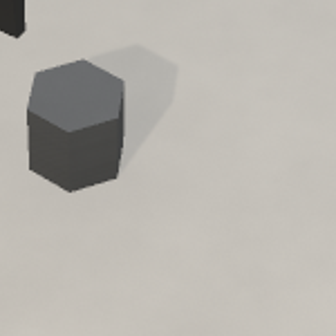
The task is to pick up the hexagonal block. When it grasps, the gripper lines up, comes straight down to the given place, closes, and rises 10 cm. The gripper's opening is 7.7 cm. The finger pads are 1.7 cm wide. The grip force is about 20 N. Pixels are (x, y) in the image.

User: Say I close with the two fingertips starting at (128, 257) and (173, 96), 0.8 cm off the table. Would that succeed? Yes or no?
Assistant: No
